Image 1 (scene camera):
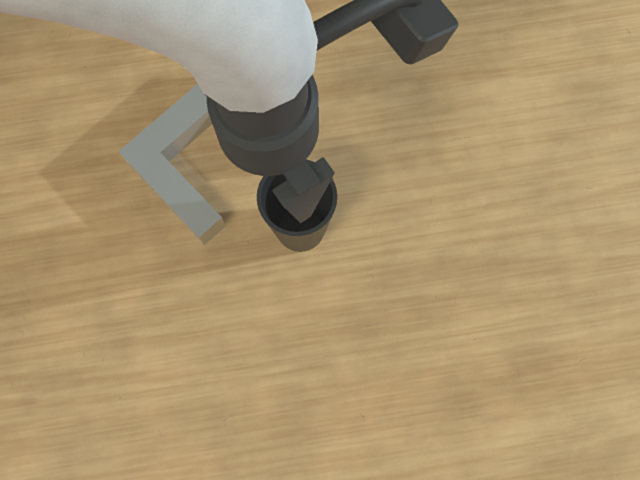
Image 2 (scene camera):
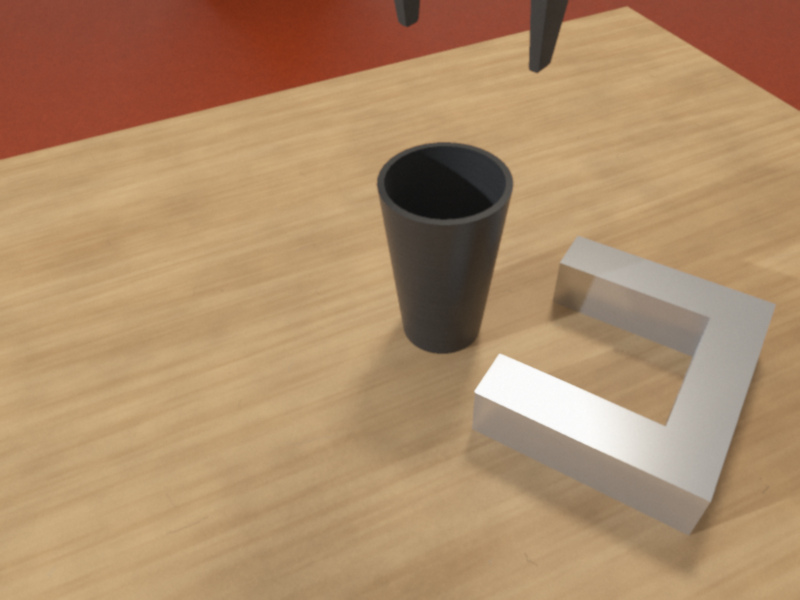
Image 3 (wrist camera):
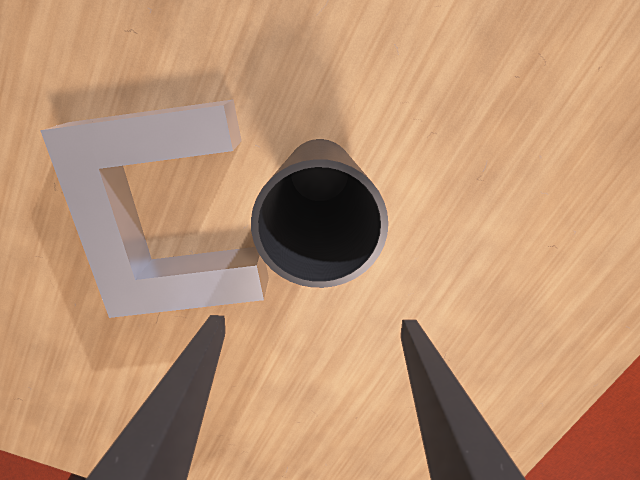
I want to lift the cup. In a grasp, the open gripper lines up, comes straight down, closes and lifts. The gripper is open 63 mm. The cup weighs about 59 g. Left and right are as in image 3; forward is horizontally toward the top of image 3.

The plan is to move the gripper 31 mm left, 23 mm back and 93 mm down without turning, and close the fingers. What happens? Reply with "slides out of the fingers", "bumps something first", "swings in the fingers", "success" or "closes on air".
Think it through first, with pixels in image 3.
Open fingertips: (205, 265) and (316, 267)
Their height above the table: 73 mm
Way in: a finger hits the cup at (323, 287).
Answer: bumps something first
